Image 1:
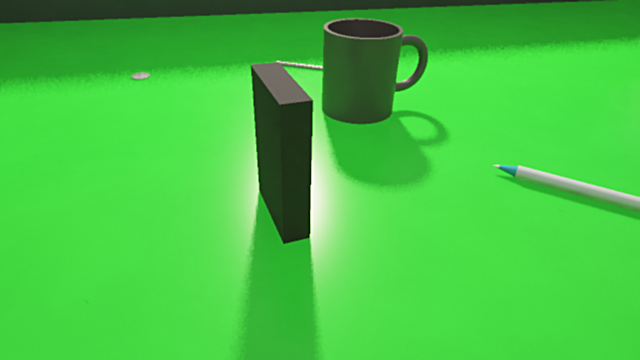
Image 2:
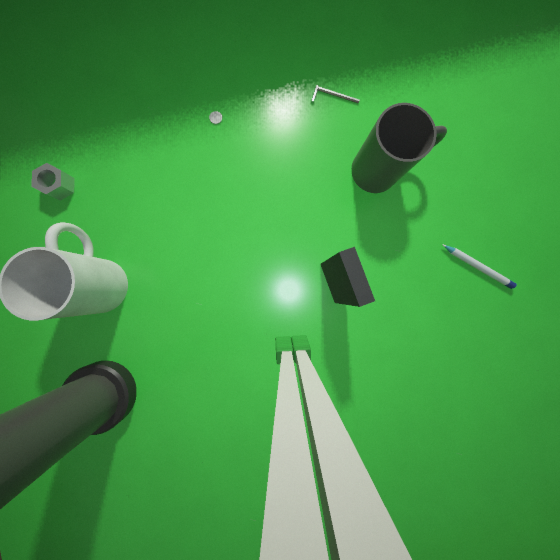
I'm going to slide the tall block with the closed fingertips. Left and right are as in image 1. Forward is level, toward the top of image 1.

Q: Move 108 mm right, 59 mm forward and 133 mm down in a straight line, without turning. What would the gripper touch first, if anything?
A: The tall block
